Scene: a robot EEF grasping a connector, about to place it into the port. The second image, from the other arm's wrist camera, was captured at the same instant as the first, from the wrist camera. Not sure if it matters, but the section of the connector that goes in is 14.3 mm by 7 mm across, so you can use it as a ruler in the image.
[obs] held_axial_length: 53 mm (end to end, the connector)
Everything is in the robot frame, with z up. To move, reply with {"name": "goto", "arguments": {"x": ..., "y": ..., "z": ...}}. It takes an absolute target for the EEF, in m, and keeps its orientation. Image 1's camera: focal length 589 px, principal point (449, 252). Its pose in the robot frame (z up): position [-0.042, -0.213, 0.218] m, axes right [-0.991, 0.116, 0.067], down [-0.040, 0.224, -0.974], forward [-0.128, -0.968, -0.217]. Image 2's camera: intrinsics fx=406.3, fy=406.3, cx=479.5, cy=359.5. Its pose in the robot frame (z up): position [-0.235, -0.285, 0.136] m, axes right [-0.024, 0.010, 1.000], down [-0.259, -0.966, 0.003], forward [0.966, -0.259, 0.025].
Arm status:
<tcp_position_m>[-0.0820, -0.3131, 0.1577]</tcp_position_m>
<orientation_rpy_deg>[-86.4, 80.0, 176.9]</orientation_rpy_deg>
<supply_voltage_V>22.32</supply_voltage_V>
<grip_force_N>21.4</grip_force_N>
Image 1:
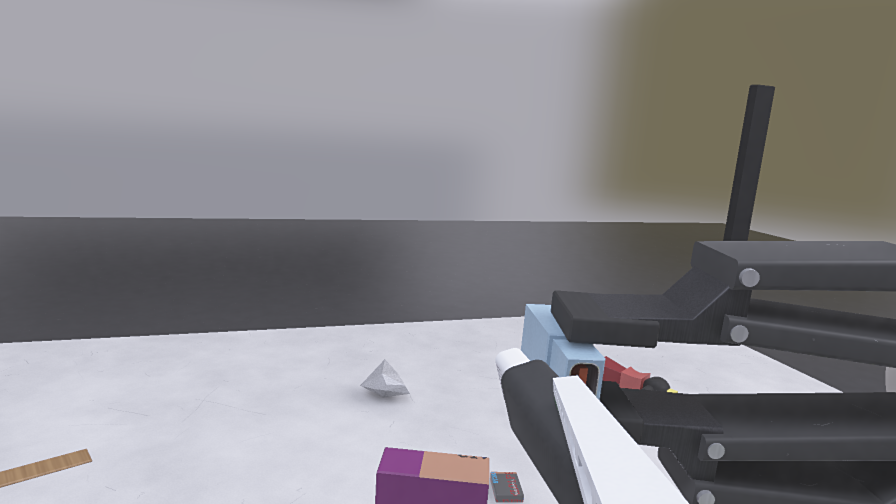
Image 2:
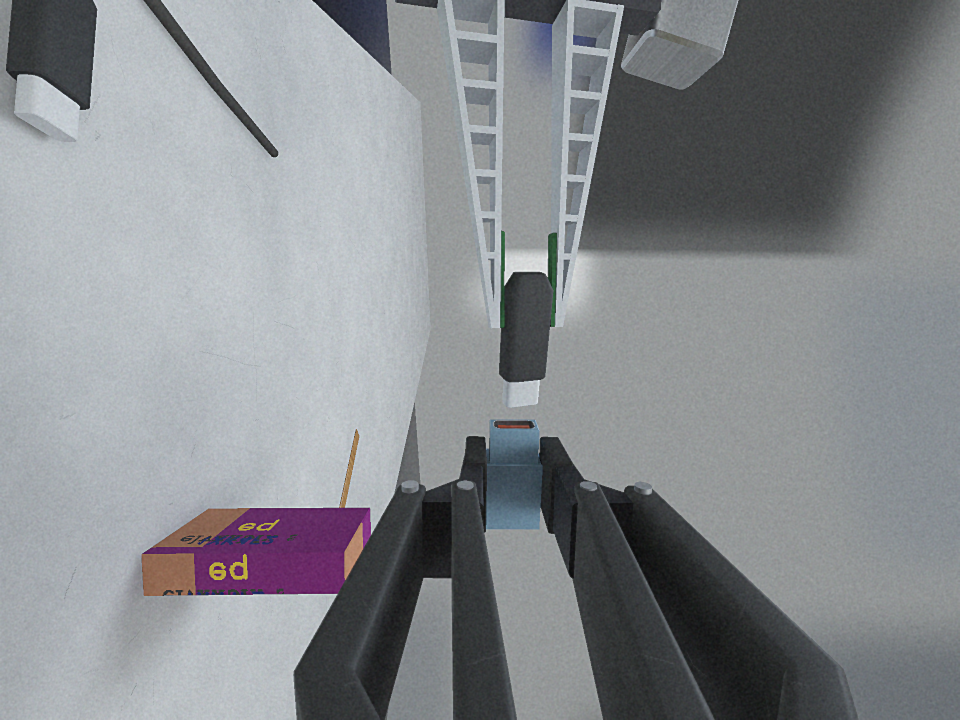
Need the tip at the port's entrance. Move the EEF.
{"name": "goto", "arguments": {"x": -0.1009, "y": -0.3144, "z": 0.1532}}
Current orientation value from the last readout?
[-86.4, 80.0, 176.9]
